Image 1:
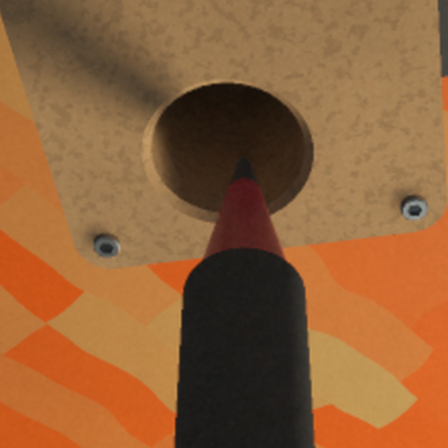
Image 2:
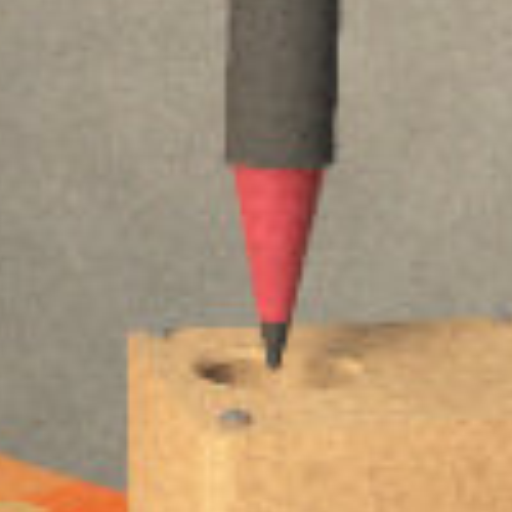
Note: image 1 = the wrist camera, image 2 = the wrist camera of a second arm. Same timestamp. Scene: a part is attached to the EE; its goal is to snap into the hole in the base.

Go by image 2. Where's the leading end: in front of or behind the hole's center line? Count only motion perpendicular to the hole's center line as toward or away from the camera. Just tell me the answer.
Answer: In front
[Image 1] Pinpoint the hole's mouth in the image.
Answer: [228, 155]
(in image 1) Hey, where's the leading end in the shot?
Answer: [243, 161]
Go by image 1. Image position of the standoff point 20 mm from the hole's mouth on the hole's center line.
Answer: [227, 232]
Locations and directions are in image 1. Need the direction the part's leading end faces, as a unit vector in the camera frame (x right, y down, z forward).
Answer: [-0.03, -0.68, 0.73]
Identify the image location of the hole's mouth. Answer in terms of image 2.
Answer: [278, 368]
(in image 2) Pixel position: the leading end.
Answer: [273, 370]
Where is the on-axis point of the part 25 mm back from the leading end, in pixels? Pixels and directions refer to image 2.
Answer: [277, 213]
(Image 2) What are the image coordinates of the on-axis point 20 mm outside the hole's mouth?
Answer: [281, 244]
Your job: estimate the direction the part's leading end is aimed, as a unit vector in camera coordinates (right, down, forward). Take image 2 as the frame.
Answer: [-0.04, 1.00, 0.07]
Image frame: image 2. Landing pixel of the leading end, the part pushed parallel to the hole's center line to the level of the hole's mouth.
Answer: [273, 372]
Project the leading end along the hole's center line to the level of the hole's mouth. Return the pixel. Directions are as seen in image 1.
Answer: [243, 160]
